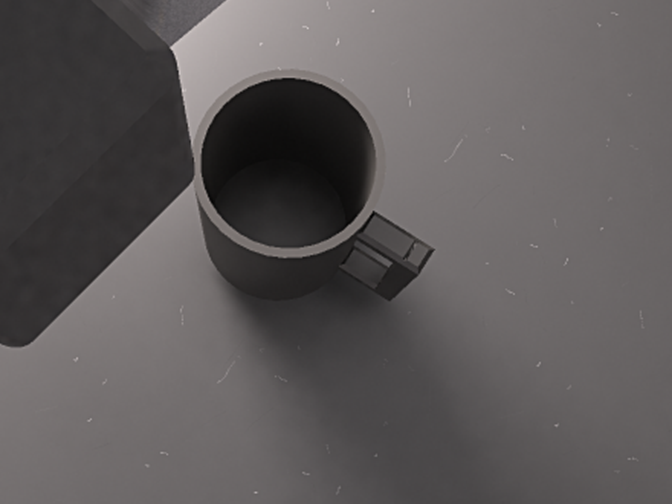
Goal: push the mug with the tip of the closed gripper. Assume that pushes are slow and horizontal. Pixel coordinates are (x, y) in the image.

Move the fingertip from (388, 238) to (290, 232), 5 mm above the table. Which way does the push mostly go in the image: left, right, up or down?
left

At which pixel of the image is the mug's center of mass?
(294, 210)

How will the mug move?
It slides along with almost no turn.
